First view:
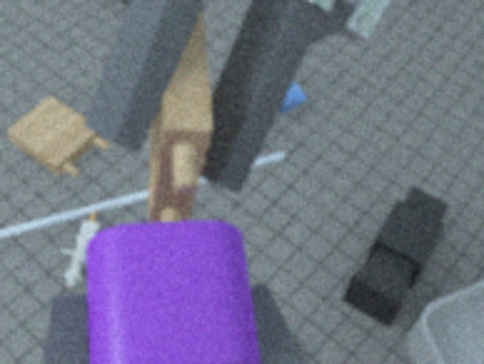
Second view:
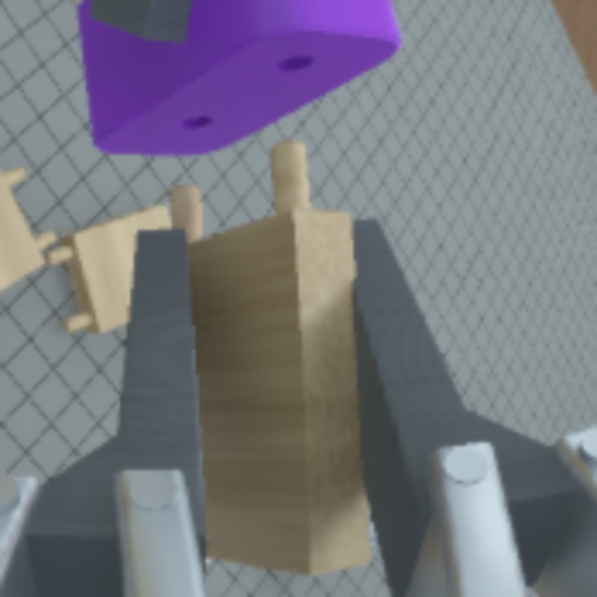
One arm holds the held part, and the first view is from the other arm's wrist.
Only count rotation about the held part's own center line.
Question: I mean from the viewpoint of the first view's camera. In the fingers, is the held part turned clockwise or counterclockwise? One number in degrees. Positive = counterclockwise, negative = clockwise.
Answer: 31
